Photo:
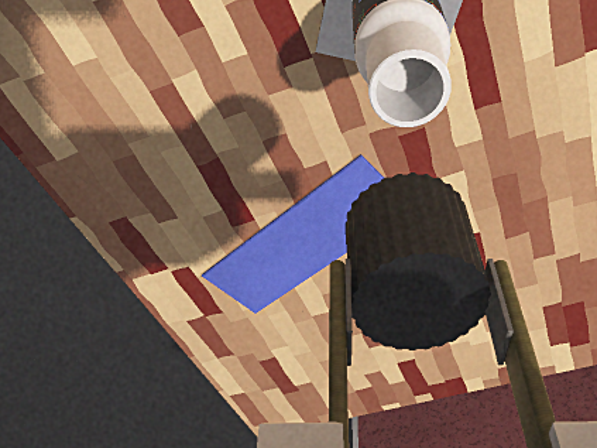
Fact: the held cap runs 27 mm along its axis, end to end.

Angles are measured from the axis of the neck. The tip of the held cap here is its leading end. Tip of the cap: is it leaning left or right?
Left.

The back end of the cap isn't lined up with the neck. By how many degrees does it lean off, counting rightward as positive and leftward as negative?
+2°

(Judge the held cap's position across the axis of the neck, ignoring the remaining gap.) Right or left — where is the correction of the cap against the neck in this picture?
Right

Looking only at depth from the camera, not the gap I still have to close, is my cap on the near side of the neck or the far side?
It's on the far side.

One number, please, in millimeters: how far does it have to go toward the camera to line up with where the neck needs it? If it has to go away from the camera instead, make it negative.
+8.7 mm
